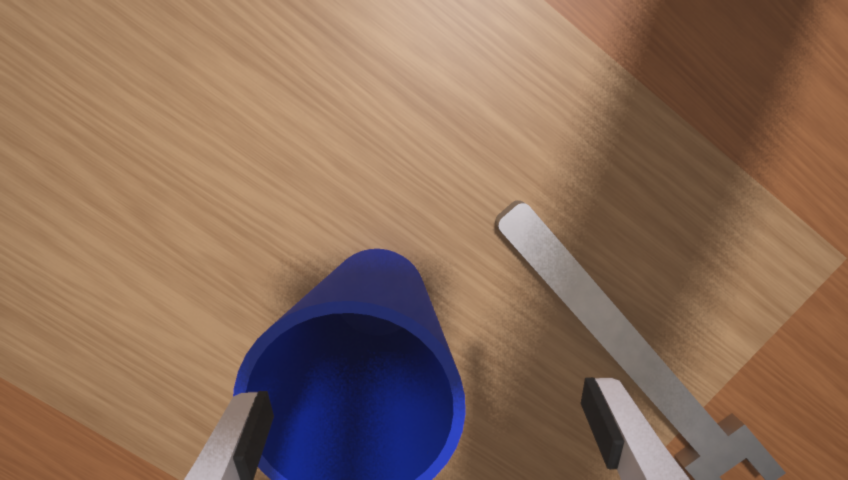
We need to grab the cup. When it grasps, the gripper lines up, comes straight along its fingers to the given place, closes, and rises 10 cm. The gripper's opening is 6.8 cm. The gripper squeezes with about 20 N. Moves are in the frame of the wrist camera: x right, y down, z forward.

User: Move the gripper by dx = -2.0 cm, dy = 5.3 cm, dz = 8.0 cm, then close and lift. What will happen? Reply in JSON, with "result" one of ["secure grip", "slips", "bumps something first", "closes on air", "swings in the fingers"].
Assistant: {"result": "closes on air"}

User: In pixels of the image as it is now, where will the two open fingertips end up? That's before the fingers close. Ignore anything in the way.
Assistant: (286, 466) and (461, 459)

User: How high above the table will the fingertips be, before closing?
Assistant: 6.2 cm
